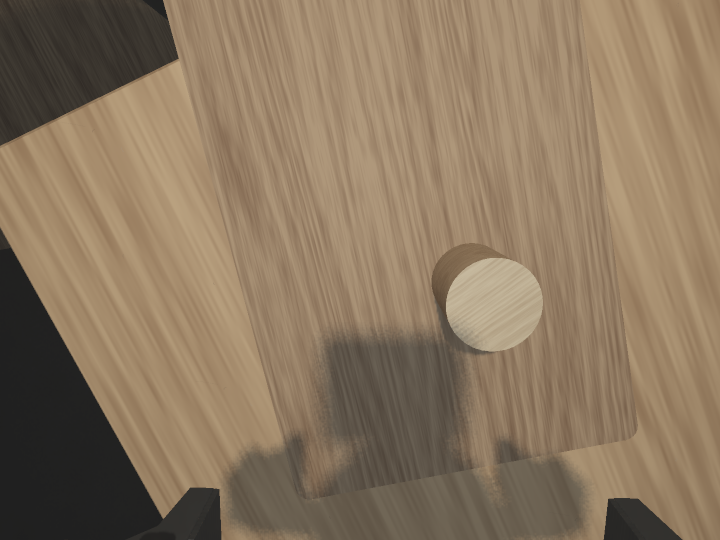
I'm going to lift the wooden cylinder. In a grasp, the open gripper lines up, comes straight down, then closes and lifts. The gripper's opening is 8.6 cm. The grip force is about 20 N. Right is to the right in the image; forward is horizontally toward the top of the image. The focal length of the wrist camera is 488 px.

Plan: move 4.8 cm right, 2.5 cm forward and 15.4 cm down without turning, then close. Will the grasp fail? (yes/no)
no

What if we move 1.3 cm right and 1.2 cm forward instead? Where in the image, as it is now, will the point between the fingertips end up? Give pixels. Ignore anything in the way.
(471, 483)
